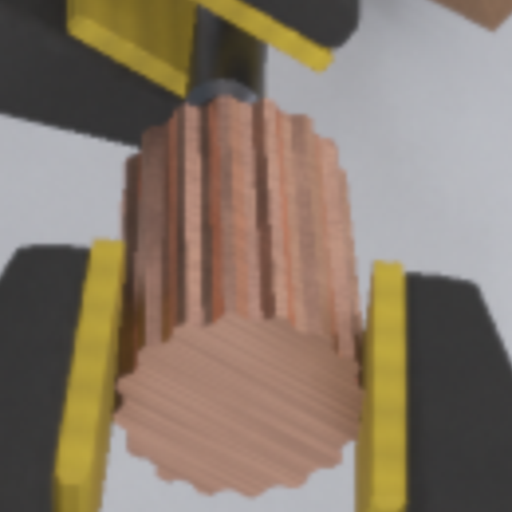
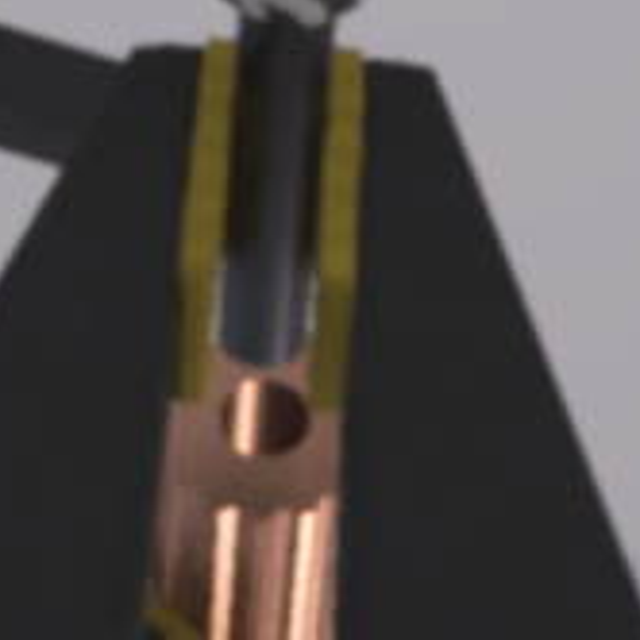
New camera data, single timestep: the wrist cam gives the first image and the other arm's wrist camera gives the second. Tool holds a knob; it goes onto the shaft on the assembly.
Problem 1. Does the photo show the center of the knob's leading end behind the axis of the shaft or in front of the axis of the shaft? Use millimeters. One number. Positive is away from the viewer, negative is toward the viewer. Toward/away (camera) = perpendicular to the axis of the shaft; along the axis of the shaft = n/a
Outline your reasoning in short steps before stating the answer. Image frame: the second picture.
The second picture: leading end at (265, 417), shaft at (261, 344)
The first picture: leading end at (234, 185), shaft at (222, 120)
Let g be the gap along the axis, d the offset away from the second picture's camera, and s the offset to the right in the second picture
s ≈ 0.6 mm
In the second picture it looks 4.4 mm out along the axis: 0.71 g - 0.7 d = 4.4
In the first picture it looks 4.1 mm out along the axis: 0.57 g + 0.45 d - 0.69 s = 4.1
Solving: g = 7.2 mm, d = 1.0 mm
Final answer: 1.0

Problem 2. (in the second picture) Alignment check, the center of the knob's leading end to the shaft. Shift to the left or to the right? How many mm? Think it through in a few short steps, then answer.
Leading end at (265, 417), shaft at (261, 344)
Gap along the axis ≈ 7.2 mm
Pushed straight on, it lands at (272, 332)
Its miss has a component of 10.1 px to the right
Scale that way ≈ 16.38 px/mm
Offset = 10.1 / 16.38 = 0.6 mm
Final answer: left, 0.6 mm

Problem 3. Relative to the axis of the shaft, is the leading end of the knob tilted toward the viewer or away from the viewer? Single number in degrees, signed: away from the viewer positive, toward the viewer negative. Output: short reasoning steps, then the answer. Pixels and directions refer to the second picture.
Leading end at (265, 417)
10 mm back along its center line: (257, 517)
If it were straight, that would be at (256, 529)
The difference has a component of 11.6 px away from the viewer
At about 12.52 px/mm, that's 11.6 / 12.52 = 0.9 mm
Its rear end leans asin(0.9 / 10) = 5° that way, so its leading end points toward the viewer
Final answer: -5
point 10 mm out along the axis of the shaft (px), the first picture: (213, 209)
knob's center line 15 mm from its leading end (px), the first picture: (239, 349)
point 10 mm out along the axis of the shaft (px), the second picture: (252, 462)
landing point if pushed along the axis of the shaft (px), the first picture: (239, 122)

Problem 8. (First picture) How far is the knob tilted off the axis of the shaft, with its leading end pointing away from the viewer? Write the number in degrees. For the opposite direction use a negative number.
-3

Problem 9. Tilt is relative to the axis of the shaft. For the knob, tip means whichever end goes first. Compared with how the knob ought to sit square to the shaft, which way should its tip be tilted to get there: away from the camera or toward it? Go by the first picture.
Away from the camera
